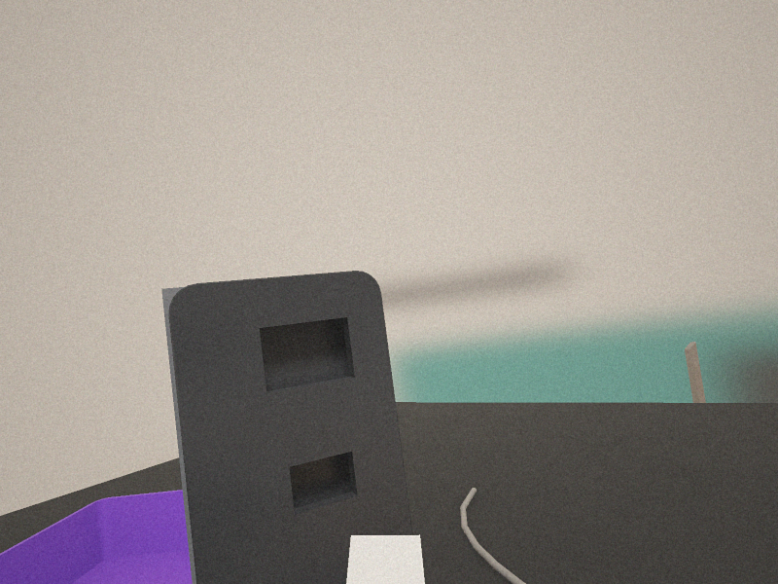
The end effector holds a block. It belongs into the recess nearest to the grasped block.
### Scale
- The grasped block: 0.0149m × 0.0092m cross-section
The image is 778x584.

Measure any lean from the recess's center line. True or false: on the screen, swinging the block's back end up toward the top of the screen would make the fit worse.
False

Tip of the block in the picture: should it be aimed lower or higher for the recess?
lower

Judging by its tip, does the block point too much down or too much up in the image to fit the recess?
up

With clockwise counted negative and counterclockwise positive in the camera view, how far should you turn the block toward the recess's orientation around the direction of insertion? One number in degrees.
+4°

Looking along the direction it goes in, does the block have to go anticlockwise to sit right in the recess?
Yes

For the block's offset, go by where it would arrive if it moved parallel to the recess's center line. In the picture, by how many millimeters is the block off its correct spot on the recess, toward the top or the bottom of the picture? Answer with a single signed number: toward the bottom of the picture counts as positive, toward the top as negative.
+6.6 mm

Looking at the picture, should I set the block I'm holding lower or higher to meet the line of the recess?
higher

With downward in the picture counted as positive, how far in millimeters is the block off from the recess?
+6.6 mm

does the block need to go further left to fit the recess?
yes

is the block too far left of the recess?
no

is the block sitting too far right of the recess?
yes

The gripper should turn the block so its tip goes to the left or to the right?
So the tip goes to the left.
